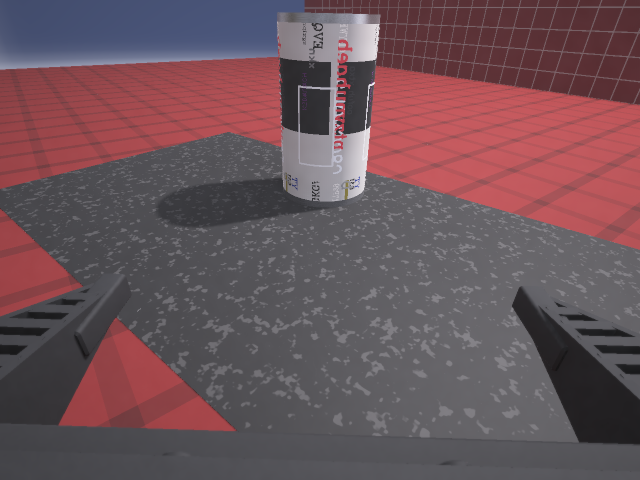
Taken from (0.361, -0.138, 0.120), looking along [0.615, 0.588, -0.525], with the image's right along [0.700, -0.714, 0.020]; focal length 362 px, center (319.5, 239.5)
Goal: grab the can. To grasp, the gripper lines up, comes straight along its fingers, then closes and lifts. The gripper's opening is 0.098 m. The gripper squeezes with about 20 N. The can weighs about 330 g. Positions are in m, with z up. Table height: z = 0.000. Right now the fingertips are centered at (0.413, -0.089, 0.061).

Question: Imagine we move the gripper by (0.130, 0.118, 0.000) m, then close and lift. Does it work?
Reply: No.
